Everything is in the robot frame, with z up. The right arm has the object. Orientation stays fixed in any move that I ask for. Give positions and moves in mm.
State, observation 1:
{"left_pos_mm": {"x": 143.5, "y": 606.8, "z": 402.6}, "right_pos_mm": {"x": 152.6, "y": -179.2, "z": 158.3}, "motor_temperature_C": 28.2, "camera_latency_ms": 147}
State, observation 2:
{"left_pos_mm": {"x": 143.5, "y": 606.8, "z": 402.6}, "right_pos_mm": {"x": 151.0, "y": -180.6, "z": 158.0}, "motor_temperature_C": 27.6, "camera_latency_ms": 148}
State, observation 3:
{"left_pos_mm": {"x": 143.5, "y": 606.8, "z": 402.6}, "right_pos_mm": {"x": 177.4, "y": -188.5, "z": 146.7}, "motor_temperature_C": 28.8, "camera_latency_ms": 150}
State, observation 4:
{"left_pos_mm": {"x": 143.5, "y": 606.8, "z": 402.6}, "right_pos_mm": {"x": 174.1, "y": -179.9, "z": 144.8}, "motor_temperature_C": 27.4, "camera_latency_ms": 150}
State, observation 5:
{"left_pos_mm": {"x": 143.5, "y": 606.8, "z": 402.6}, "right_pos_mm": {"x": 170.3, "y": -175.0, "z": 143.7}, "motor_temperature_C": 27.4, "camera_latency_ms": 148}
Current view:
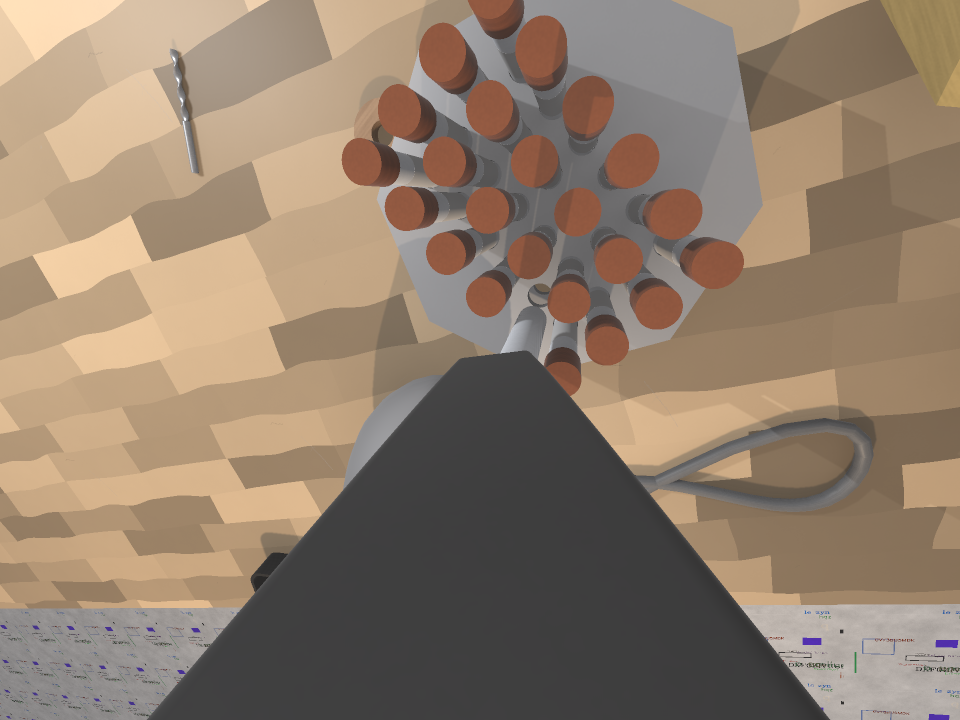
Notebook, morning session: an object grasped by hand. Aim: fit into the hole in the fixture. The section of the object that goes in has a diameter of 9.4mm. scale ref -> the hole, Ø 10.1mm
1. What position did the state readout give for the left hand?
{"x": 143.5, "y": 606.8, "z": 402.6}

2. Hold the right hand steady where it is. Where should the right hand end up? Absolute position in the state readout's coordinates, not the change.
{"x": 170.3, "y": -175.0, "z": 143.7}

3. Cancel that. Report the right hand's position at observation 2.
{"x": 151.0, "y": -180.6, "z": 158.0}

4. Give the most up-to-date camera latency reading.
148 ms
